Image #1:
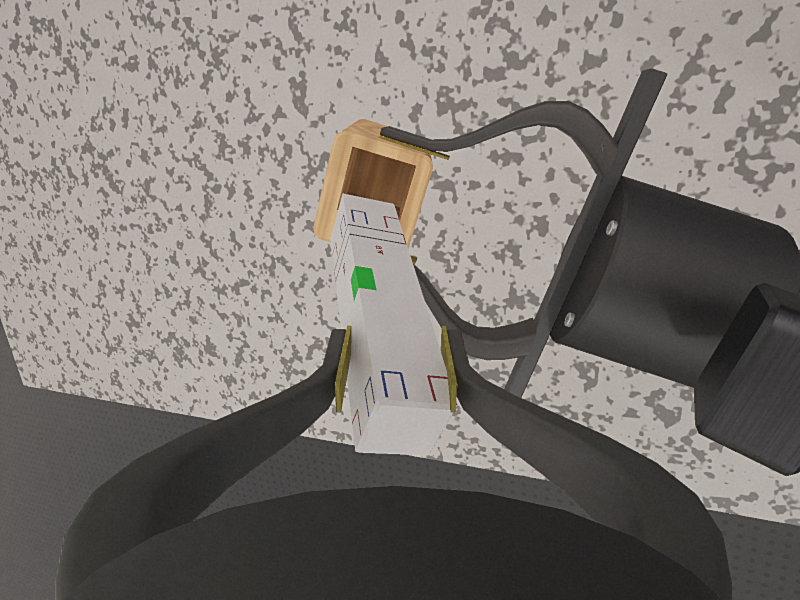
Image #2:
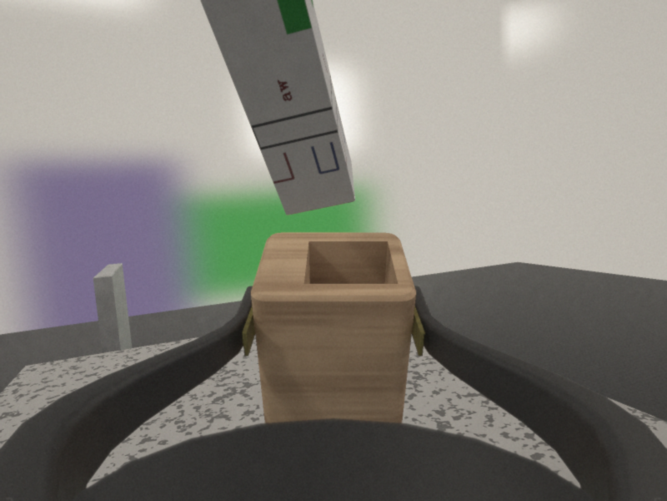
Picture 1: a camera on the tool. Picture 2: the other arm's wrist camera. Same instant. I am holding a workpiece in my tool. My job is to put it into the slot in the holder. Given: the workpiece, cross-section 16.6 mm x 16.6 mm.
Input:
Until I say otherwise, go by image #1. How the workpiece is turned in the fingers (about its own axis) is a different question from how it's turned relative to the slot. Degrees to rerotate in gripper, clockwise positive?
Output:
-17°
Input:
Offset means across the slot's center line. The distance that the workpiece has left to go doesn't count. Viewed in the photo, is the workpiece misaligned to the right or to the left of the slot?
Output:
Left
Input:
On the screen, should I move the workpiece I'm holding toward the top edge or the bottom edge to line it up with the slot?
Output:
top
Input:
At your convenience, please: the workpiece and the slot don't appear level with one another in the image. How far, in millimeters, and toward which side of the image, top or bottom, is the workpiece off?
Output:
Toward the bottom, 6.7 mm
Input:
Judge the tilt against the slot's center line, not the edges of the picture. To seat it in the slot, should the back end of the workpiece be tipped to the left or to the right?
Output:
left
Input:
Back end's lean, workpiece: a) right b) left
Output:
a
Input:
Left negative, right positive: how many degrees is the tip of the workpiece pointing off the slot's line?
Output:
-11°
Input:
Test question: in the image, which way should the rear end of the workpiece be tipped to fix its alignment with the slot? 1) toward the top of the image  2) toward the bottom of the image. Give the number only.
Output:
1
